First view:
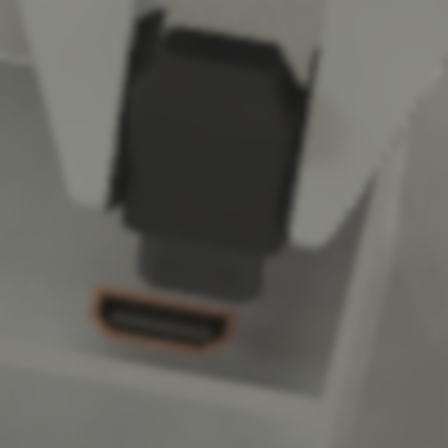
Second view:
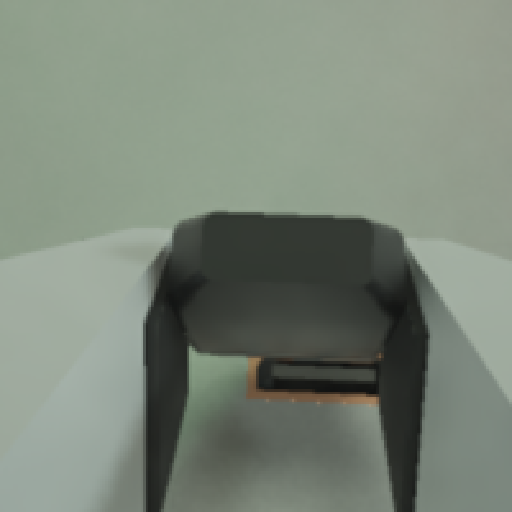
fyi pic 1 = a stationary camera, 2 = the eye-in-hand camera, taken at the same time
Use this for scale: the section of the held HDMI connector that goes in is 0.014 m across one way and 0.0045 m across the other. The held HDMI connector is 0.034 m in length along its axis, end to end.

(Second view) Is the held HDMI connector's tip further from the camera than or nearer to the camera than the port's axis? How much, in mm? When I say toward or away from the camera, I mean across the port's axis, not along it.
0.2 mm further

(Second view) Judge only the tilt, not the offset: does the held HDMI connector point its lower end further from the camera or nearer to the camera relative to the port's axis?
Further

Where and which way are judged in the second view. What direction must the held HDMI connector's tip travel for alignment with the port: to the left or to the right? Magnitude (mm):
4.2 mm right

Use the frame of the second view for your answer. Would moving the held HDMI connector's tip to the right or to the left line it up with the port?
Right
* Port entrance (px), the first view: (160,322)
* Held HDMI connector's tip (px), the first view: (199,284)
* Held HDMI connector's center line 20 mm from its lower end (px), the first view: (212,148)
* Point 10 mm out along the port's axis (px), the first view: (162,267)
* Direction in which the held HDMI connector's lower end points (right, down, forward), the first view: [0.00, 0.69, 0.72]
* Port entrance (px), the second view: (323,370)
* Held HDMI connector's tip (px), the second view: (286,337)
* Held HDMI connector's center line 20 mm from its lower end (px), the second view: (286,293)
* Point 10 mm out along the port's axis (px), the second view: (328,340)
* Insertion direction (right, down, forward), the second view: [0.04, 0.47, 0.88]
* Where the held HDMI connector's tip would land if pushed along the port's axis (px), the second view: (285,364)
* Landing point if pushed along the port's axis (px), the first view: (197,332)
